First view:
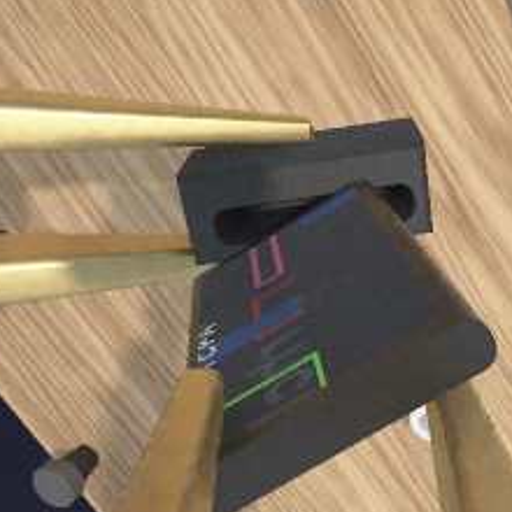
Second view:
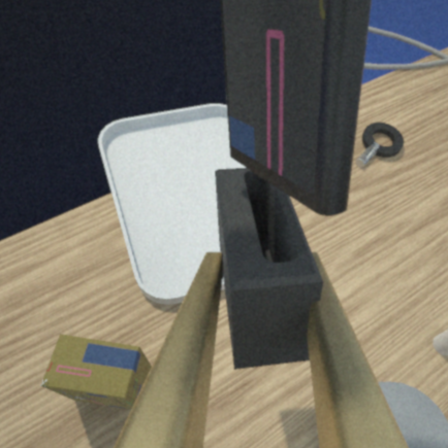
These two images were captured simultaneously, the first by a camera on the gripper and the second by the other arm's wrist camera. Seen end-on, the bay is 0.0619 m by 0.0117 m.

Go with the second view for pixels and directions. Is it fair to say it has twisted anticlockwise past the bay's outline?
Yes
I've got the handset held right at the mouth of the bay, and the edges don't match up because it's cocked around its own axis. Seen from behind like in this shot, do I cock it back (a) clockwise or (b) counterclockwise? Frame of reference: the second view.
a
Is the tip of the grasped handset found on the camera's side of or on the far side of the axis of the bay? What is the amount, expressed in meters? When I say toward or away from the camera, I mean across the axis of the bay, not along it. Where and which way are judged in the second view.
Camera's side, 0.0082 m
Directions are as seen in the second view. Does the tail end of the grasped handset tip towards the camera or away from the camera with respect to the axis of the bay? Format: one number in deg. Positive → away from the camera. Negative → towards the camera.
6
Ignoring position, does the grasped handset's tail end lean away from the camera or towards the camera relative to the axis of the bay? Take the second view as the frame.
Away
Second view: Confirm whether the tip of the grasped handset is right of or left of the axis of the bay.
Right
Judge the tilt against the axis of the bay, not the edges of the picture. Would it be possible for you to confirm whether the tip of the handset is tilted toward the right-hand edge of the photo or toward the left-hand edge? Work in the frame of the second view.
It is tilted toward the right-hand edge.
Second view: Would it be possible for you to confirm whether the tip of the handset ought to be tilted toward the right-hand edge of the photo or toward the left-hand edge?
It ought to be tilted toward the left-hand edge.
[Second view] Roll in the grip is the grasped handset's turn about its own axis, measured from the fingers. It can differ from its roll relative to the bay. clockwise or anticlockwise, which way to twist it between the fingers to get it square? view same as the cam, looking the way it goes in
clockwise
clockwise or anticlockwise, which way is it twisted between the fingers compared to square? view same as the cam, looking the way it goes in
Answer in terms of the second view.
anticlockwise
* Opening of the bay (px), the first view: (314, 215)
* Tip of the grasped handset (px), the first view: (285, 243)
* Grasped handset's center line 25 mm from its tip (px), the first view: (292, 268)
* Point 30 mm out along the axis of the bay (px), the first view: (313, 244)
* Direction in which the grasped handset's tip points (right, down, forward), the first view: [-0.14, -0.42, 0.90]
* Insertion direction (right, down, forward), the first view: [-0.03, -0.45, 0.89]
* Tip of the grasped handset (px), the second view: (280, 178)
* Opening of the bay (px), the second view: (267, 209)
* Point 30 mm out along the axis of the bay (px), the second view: (269, 130)
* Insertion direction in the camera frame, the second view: [-0.02, 0.75, 0.66]
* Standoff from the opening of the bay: 0.0173 m
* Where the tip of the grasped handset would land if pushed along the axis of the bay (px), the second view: (277, 222)
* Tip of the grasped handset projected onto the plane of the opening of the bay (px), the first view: (287, 227)
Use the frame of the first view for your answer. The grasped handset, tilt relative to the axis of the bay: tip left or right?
Left
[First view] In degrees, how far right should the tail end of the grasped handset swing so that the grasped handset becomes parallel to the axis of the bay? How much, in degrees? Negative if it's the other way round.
-6
